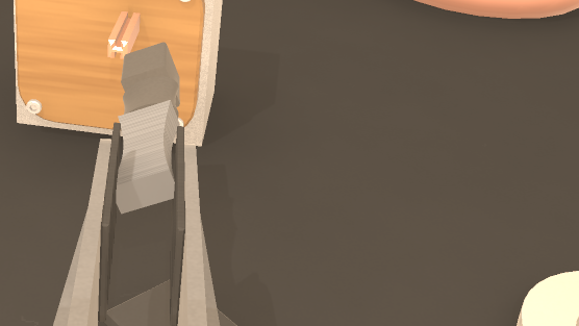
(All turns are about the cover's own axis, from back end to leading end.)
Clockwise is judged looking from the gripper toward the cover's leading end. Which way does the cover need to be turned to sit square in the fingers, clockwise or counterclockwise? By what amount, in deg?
23° clockwise
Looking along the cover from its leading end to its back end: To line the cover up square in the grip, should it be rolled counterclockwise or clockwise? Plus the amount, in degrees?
23° counterclockwise
